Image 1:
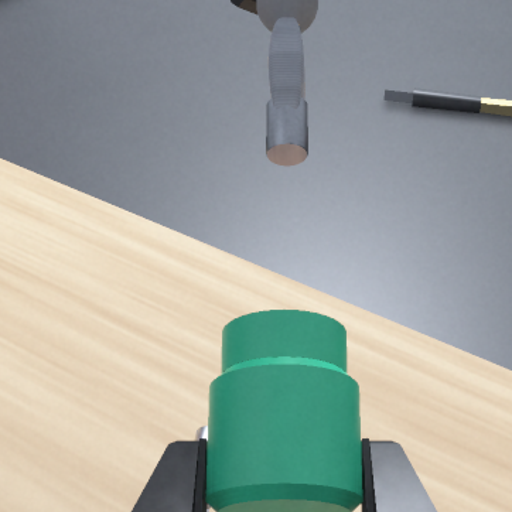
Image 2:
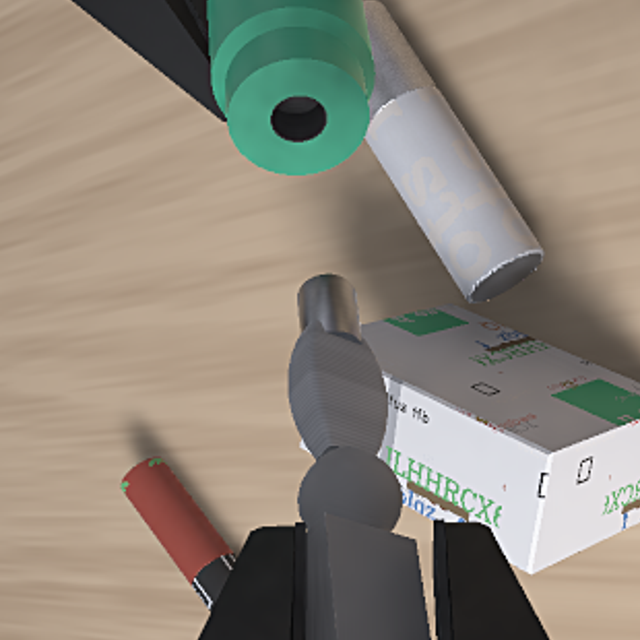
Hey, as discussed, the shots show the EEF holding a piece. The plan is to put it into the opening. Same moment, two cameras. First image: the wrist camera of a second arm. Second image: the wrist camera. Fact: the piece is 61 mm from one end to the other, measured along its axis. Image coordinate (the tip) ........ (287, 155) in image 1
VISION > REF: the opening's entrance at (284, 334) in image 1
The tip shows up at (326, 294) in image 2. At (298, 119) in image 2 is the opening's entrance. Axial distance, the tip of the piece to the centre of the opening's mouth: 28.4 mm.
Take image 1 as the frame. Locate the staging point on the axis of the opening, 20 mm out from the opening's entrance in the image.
(284, 202)
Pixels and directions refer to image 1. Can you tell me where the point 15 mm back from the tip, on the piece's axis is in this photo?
(287, 68)
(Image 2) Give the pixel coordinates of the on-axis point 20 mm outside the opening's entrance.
(313, 234)
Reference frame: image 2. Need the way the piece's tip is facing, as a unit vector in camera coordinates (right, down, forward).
[-0.12, -0.76, 0.64]
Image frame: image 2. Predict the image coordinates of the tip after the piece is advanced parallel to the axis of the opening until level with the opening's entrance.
(304, 124)
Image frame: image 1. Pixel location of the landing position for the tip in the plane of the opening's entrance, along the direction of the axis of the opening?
(287, 337)
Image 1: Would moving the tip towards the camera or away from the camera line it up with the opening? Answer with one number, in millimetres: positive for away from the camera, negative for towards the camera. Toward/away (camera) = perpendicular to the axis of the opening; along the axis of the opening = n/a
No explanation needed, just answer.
-1.0
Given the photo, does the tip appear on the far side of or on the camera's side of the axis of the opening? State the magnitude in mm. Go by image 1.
1.0 mm to the far side
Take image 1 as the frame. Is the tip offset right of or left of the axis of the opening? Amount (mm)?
0.4 mm right
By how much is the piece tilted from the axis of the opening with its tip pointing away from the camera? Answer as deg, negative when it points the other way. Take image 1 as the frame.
0
